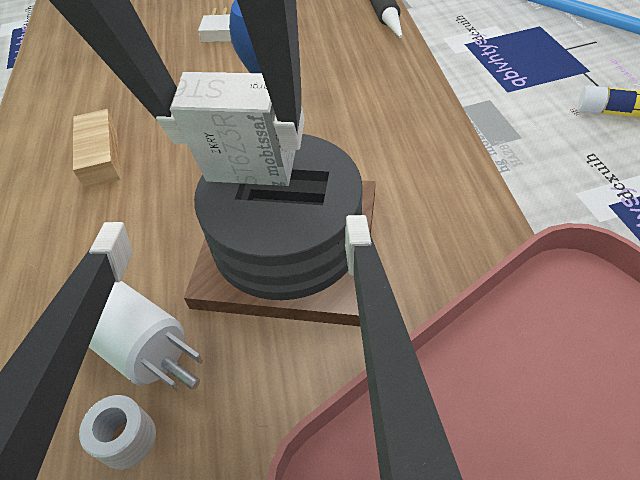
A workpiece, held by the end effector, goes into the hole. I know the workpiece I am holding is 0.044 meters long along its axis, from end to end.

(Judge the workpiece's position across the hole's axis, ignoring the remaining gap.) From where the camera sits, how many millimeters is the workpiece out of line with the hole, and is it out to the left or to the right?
11 mm, to the left
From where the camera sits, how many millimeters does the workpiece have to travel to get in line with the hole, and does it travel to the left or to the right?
11 mm, to the right
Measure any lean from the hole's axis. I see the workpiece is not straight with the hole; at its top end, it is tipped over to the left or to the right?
It is tipped to the left.
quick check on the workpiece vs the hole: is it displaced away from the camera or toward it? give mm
away from the camera, 10 mm
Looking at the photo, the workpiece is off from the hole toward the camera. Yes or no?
No
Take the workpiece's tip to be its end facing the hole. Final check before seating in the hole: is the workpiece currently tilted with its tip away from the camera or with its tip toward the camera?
It is tilted with its tip 9° away from the camera.
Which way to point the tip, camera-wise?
Toward the camera.
